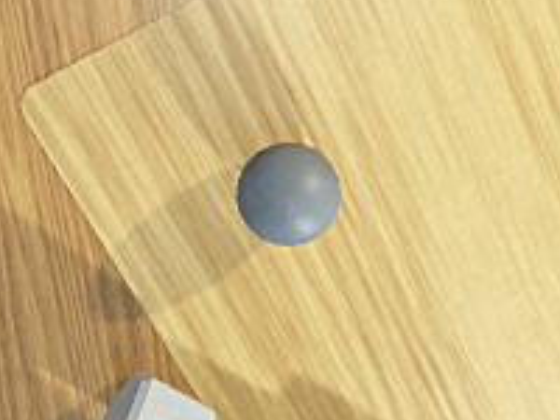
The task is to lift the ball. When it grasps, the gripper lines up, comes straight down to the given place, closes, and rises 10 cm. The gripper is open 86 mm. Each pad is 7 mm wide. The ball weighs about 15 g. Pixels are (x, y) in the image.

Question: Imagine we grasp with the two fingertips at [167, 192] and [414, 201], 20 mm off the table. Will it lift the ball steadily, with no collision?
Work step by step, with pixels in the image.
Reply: Way in: clear.
The fingers overlap it by 16 mm from their tips.
Width at the pads: 35 mm
Once gripped, the pads press on it about 10° from head-on.
Weight: about 15 g
Center of mass: [288, 194], 0 mm horizontally from the middle of where it's gripped
The pads can hold that.
Answer: Yes
